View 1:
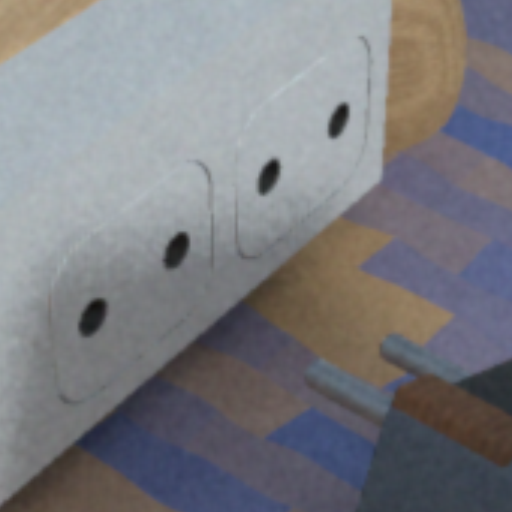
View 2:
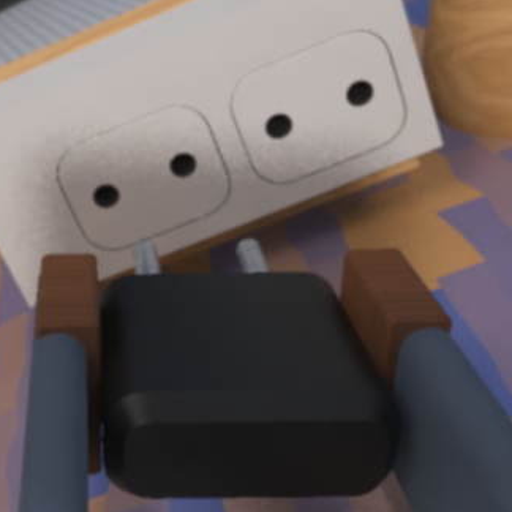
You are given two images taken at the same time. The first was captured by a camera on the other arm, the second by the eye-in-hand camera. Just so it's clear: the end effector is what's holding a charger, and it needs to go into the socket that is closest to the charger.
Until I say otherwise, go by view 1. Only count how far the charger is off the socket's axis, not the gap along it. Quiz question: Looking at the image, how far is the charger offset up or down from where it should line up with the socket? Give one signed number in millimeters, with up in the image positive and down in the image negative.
+4 mm
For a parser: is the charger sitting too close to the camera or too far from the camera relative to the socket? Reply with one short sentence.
It is too far from the camera.
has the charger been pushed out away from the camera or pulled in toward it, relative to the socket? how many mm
pushed out away from the camera, 4 mm
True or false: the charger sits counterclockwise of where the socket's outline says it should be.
False.
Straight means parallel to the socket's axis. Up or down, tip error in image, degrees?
Up 2°
